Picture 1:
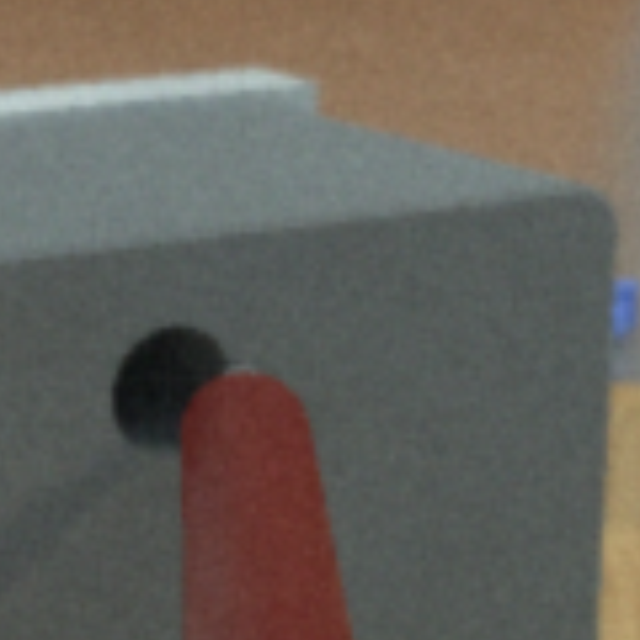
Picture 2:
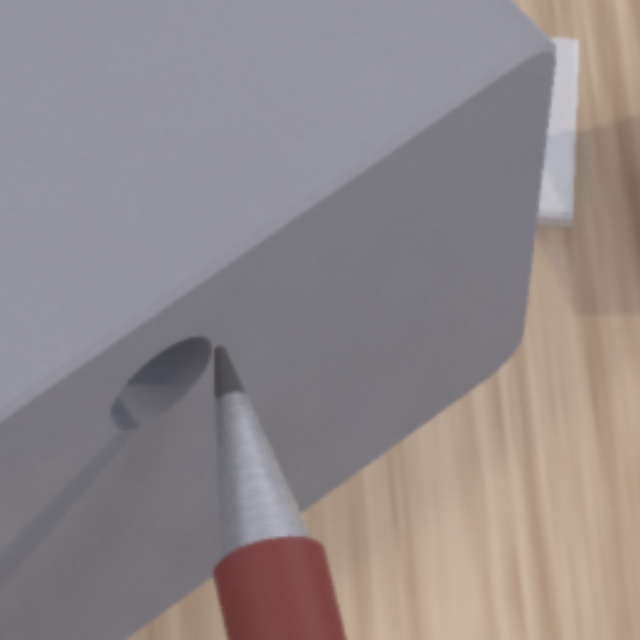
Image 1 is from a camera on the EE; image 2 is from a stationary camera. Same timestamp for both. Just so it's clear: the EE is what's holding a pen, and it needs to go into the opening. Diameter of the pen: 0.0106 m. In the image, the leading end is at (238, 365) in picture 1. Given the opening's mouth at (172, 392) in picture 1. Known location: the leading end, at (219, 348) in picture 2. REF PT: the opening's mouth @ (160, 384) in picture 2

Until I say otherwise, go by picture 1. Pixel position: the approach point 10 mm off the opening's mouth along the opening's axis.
(224, 417)
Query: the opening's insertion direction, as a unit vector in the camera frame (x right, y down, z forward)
[-0.44, -0.31, 0.84]
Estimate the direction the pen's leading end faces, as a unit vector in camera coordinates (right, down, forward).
[0.01, -0.35, 0.94]
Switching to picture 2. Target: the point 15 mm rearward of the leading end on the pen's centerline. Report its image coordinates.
(251, 488)
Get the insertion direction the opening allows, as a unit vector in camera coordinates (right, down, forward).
[-0.62, -0.67, 0.40]
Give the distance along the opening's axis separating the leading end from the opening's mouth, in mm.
1.3
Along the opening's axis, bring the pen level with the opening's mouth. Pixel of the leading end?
(210, 339)
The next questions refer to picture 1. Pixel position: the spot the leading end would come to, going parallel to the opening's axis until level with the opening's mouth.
(231, 362)
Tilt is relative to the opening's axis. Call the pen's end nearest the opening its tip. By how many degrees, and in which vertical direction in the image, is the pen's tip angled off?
13° up
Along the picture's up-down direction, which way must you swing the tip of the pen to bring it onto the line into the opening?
Downward
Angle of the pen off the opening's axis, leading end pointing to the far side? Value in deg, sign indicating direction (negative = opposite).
24
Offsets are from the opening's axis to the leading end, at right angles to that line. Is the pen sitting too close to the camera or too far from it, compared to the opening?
Too far
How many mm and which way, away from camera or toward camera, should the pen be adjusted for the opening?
4.2 mm toward the camera.
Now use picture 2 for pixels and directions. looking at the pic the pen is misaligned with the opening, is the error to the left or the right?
to the right
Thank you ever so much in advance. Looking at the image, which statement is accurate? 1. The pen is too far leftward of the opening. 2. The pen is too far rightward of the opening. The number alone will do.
2
